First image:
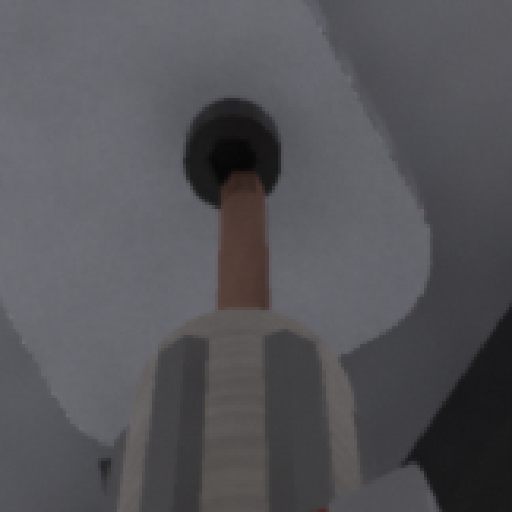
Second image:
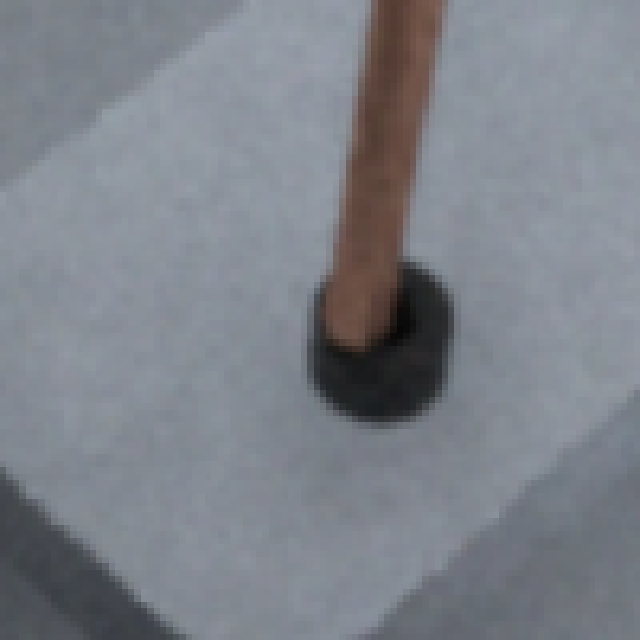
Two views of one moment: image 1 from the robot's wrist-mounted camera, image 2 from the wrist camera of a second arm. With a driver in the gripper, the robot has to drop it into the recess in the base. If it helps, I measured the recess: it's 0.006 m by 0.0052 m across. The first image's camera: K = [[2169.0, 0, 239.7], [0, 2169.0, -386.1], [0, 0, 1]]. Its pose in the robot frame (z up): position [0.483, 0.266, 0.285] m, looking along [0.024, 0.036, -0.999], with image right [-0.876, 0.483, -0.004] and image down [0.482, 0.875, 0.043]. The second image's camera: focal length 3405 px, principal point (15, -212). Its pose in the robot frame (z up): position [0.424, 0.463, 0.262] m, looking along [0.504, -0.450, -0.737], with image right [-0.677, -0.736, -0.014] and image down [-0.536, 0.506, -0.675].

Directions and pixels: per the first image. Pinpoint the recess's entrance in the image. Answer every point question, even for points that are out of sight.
(232, 162)
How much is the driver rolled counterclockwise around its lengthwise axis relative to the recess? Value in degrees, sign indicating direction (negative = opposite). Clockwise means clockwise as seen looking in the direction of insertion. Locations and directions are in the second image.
-3.0
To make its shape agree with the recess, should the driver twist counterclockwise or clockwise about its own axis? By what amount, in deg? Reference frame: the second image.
counterclockwise, 3.0 degrees
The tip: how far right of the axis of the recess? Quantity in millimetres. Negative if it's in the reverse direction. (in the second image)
-2
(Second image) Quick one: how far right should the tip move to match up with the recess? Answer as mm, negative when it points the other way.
2
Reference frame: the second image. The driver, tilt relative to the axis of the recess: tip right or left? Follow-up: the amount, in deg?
left, 1.9 degrees
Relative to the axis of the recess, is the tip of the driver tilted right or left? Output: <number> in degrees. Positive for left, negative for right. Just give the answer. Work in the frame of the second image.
1.9
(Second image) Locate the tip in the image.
(355, 324)
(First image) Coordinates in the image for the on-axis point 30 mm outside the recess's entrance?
(230, 244)
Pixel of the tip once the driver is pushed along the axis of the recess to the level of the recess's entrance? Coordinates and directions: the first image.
(243, 186)
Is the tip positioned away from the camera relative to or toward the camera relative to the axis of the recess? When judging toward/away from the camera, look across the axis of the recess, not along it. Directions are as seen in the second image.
toward
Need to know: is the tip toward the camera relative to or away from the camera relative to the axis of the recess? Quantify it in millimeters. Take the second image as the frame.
toward, 2 mm
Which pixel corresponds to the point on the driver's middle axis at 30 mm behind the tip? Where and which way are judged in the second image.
(391, 103)
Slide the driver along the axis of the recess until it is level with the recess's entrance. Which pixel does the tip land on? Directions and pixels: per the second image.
(354, 335)
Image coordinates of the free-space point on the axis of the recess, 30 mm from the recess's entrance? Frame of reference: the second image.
(408, 97)
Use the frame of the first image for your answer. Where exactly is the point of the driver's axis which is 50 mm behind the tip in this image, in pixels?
(243, 328)
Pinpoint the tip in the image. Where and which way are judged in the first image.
(243, 190)
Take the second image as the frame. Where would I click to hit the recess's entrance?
(383, 314)
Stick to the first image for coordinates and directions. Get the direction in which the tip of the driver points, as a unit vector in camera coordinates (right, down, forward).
[0.00, -0.01, 1.00]
